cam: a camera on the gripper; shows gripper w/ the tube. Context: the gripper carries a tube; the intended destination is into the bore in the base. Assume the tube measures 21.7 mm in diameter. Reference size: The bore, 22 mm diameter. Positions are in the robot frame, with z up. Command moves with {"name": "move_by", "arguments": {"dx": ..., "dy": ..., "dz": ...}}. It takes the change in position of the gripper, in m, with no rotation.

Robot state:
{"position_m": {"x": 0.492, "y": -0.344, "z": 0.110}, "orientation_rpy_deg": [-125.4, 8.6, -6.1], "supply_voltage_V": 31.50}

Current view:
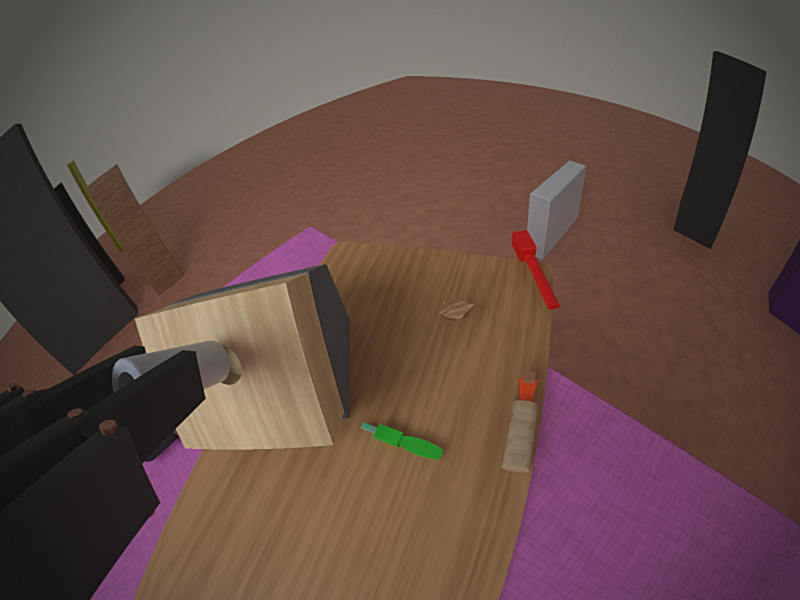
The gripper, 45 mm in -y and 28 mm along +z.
{"name": "move_by", "arguments": {"dx": 0.000, "dy": -0.045, "dz": 0.028}}

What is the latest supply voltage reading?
31.50 V
